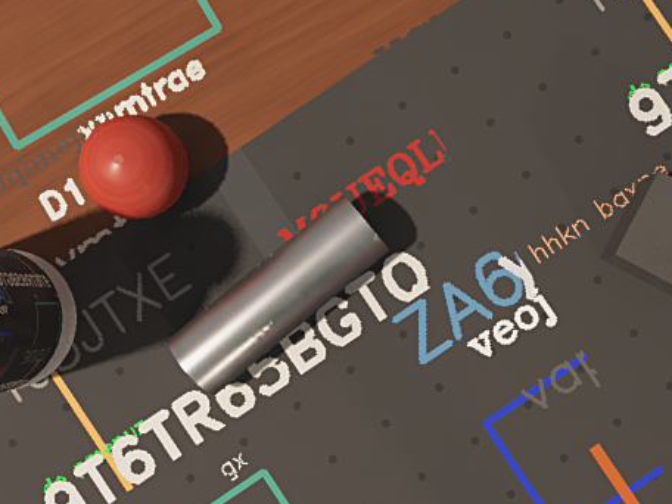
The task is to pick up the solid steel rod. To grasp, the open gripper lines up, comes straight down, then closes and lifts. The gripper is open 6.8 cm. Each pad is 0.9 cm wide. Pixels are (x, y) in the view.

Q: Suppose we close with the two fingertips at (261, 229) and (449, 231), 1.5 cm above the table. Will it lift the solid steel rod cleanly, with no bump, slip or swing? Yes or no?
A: No
